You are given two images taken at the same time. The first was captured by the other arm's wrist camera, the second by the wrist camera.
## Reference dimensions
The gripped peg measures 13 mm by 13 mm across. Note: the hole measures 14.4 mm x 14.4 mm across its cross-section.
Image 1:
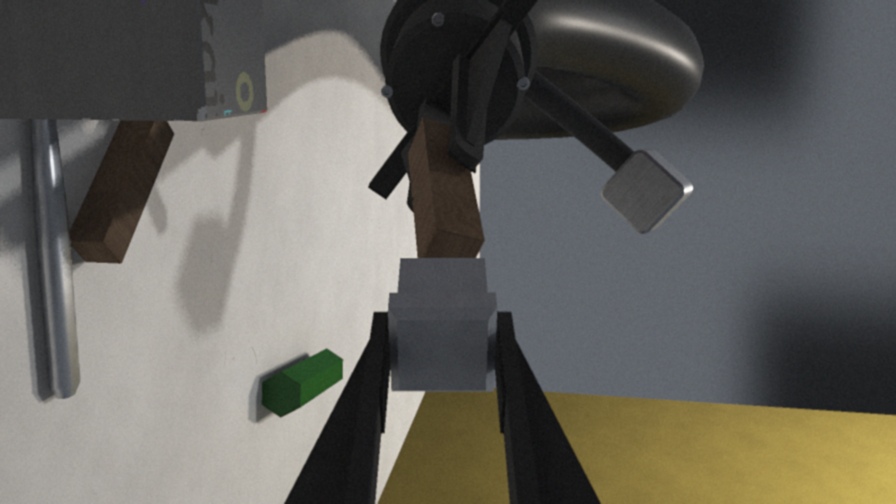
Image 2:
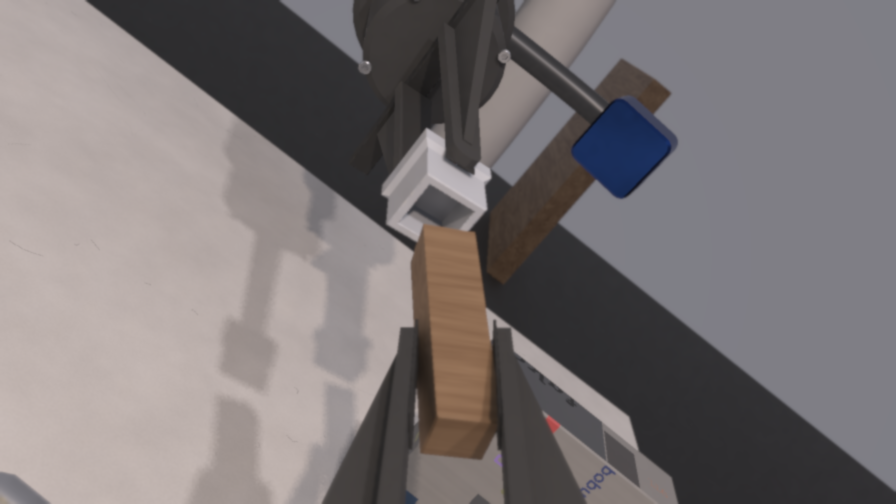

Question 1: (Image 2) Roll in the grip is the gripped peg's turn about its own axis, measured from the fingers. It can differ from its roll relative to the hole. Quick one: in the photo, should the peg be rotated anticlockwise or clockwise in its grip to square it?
It should be rotated anticlockwise in its grip.

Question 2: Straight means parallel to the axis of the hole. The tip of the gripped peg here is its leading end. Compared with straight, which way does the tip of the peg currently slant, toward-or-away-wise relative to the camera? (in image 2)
Toward the camera

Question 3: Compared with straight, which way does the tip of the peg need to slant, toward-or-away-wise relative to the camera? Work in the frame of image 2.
Away from the camera

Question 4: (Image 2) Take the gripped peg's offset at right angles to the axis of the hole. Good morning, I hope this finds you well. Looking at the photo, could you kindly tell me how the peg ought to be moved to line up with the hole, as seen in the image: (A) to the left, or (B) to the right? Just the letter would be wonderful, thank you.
A

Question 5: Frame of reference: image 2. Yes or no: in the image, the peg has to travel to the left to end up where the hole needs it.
Yes

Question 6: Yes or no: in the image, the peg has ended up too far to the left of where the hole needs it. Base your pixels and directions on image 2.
No

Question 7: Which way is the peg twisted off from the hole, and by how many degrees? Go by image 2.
Counterclockwise, 21°

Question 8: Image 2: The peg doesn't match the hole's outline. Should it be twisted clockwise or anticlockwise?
clockwise

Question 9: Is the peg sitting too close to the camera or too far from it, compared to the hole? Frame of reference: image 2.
Too close

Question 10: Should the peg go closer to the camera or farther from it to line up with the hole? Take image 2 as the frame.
Farther

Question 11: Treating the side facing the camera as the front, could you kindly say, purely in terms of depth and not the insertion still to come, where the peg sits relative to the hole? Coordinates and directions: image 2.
In front of it

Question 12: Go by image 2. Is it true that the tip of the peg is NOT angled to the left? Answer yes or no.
no

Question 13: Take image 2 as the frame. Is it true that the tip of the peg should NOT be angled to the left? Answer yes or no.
yes
